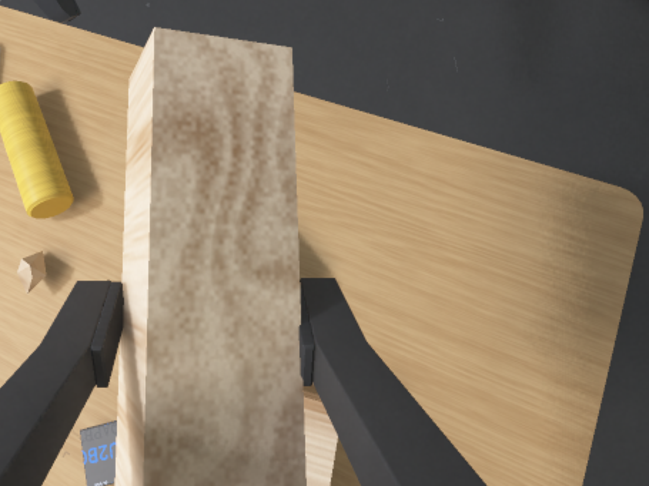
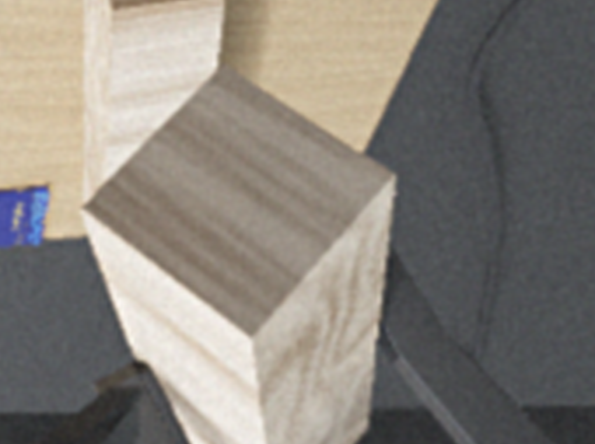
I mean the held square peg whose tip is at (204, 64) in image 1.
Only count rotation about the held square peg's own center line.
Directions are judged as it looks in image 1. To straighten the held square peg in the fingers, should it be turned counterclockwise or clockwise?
Counterclockwise

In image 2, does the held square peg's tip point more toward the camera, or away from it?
Toward

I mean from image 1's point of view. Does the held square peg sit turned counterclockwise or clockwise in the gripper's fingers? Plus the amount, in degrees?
Clockwise, 19.8 degrees

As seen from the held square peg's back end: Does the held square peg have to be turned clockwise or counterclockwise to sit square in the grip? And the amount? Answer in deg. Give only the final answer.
Counterclockwise, 19.8 degrees
